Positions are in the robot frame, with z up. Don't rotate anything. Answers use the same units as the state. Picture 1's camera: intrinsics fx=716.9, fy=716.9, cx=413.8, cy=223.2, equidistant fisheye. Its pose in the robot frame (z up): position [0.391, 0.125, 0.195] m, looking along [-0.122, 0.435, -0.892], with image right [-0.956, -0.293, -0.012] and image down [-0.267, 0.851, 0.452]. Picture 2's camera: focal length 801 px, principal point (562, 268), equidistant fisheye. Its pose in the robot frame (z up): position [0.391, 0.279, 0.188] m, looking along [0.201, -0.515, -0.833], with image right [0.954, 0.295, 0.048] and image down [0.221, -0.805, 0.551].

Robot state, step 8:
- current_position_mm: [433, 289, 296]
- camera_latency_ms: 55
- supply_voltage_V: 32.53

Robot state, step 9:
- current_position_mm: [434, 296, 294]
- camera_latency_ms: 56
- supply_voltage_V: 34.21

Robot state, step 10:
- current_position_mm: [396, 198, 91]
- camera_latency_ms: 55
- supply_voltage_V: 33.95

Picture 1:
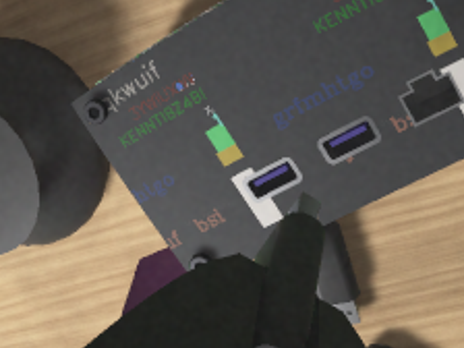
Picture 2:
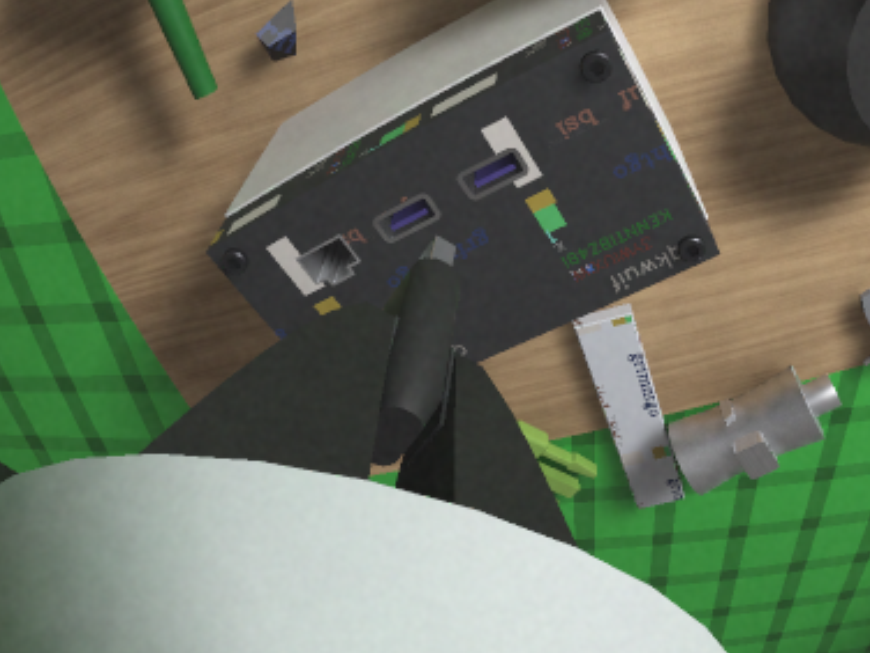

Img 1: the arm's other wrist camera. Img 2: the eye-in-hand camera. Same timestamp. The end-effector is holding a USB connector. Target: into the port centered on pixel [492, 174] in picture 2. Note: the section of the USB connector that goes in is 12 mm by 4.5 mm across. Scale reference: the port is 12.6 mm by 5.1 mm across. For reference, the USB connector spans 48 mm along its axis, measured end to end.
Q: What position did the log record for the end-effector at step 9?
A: [434, 296, 294]
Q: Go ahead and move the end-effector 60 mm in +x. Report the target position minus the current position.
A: [60, 0, 0]
